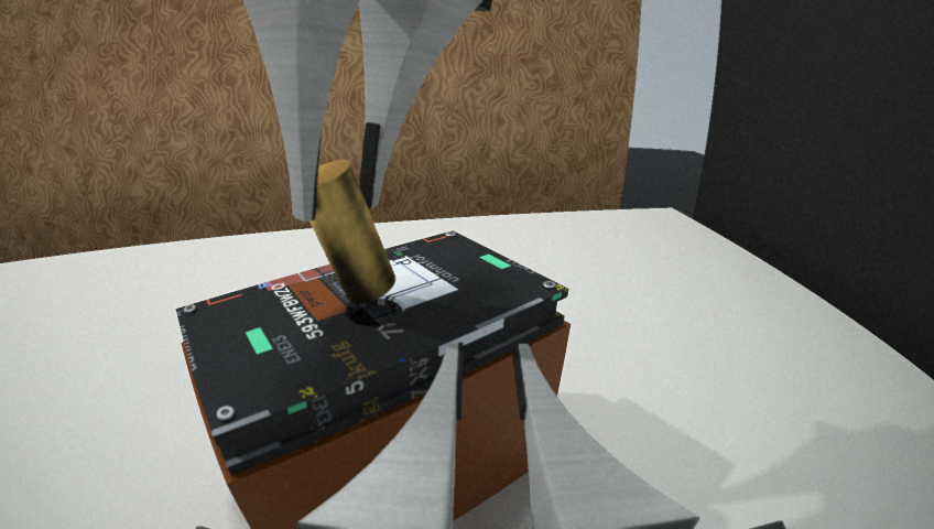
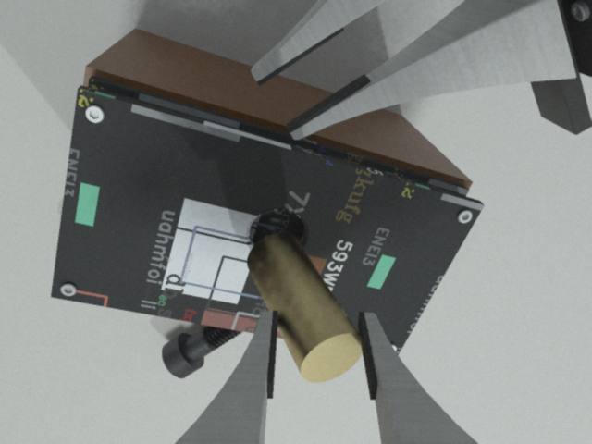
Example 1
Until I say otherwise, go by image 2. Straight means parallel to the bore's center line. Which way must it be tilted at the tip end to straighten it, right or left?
right

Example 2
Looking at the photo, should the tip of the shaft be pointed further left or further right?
It should be pointed further right.

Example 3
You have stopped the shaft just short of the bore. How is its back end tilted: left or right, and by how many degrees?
Right, 15°

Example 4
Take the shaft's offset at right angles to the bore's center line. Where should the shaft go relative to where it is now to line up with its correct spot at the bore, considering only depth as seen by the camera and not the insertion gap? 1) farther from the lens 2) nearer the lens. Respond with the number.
2

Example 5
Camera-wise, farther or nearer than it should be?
Farther

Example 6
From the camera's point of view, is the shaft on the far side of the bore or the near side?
The far side

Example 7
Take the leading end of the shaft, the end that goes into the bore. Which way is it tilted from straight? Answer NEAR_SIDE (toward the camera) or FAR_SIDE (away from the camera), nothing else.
NEAR_SIDE

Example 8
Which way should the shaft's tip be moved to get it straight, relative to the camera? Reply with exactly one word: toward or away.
away

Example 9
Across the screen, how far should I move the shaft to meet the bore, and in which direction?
2 mm to the right

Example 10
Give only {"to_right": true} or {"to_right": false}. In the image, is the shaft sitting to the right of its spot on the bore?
{"to_right": false}

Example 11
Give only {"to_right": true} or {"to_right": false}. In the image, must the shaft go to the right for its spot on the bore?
{"to_right": true}
